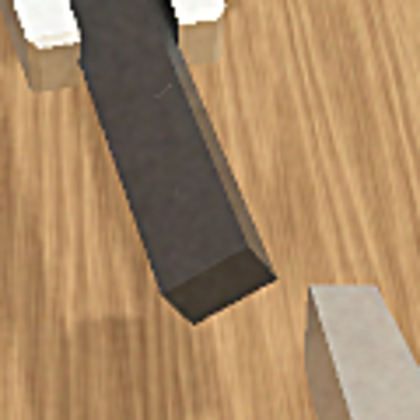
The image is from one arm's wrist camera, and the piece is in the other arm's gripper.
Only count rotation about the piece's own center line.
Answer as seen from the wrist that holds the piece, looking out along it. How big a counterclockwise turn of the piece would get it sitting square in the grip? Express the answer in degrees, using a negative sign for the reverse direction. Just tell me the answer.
30
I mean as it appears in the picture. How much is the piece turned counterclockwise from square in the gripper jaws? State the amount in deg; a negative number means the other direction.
30
